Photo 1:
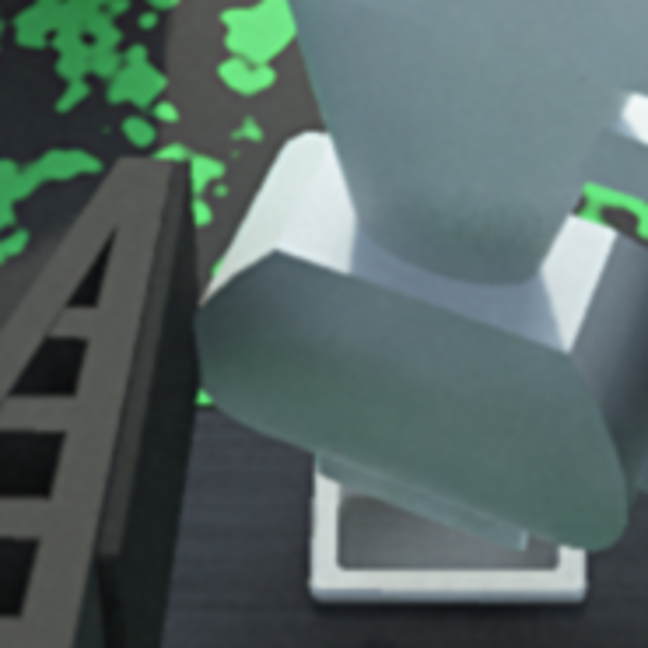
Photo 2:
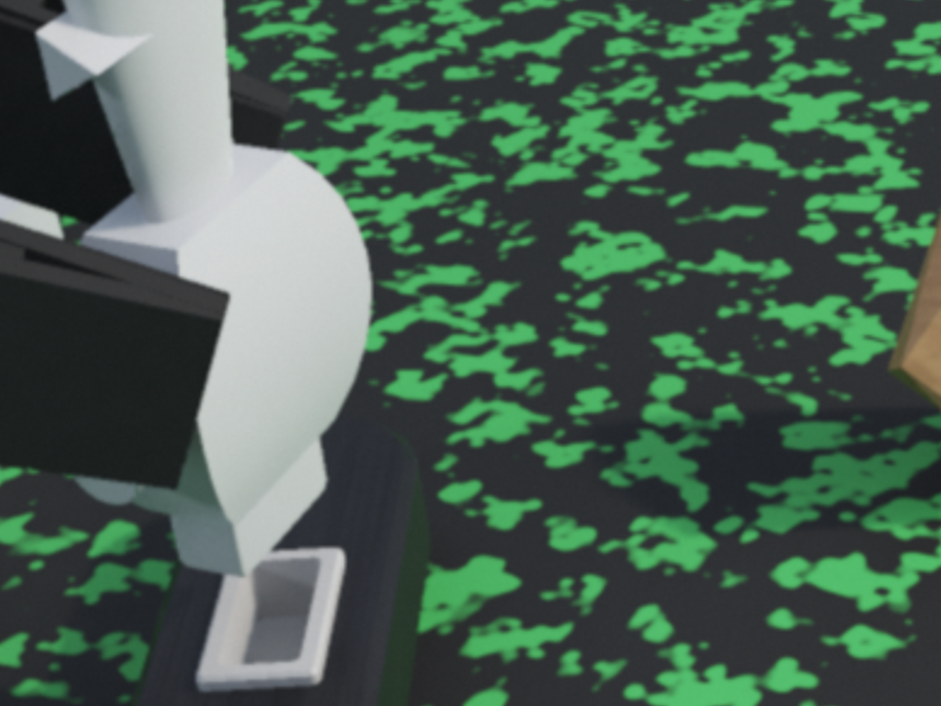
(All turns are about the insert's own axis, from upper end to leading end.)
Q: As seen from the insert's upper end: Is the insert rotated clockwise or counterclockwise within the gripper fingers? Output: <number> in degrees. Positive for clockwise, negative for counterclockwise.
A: 21

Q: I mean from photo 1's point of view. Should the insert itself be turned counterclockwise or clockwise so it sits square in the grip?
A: counterclockwise
